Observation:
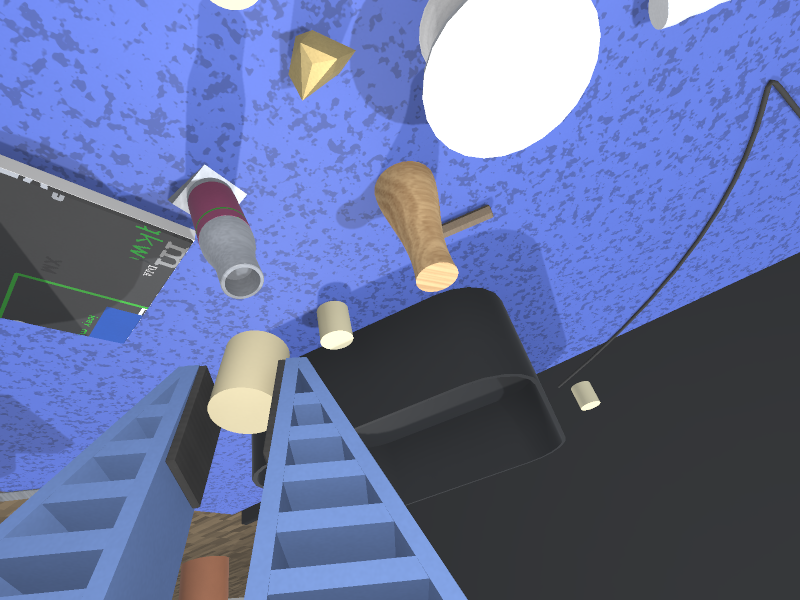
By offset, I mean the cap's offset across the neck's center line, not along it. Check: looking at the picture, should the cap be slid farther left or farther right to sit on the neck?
Farther right
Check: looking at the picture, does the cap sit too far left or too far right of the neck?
Too far left
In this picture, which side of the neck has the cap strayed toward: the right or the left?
It has strayed toward the left.
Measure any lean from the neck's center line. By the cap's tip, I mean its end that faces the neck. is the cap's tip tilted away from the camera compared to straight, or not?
yes
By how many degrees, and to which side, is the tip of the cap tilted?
21° to the right
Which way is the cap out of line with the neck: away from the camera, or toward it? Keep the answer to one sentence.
It is out of line away from the camera.
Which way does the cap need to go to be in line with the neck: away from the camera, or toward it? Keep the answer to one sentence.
It needs to go toward the camera.
